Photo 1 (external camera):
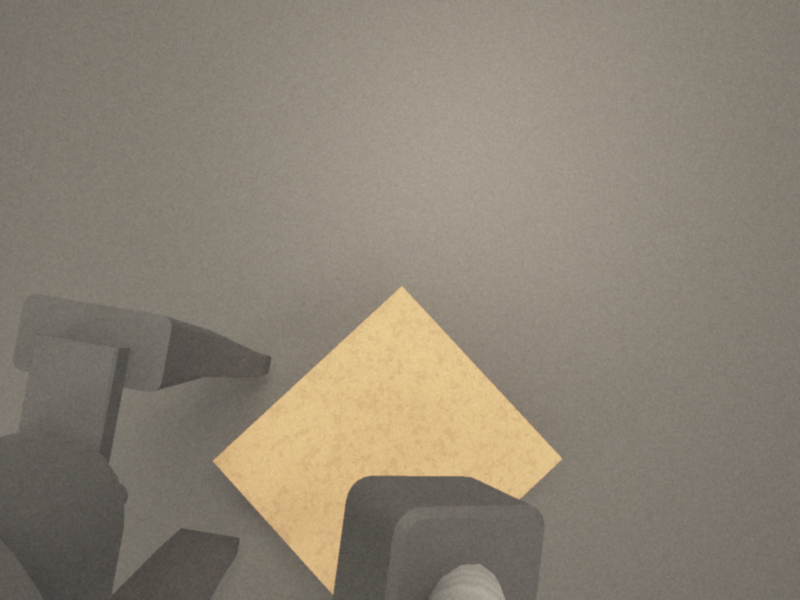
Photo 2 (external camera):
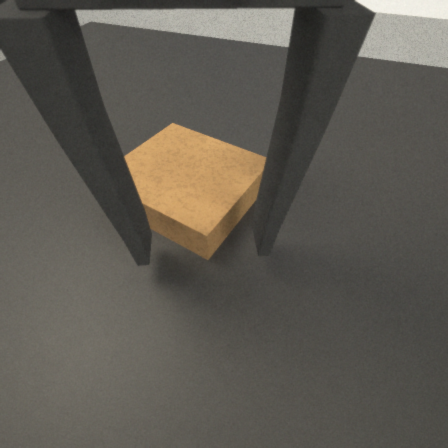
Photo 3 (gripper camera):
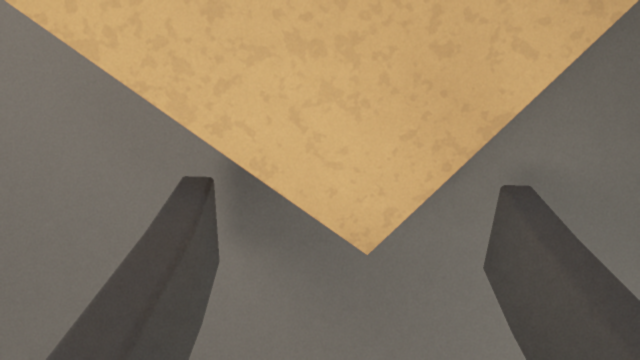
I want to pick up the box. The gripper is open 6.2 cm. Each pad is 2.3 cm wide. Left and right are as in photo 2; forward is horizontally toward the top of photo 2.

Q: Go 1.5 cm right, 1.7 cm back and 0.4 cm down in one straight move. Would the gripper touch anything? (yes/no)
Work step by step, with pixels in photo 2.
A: Path of the gripper's tip: [203, 244] to [228, 273]
Height above the table: 1.5 cm to 1.1 cm
Nothing is in the way.
Answer: no
